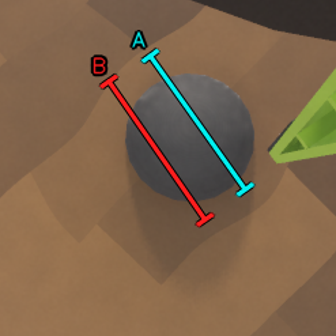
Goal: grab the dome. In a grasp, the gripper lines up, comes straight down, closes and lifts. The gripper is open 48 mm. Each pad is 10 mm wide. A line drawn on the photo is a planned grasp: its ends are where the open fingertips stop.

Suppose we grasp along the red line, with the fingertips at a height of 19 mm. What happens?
The fingers miss it, and close on air.
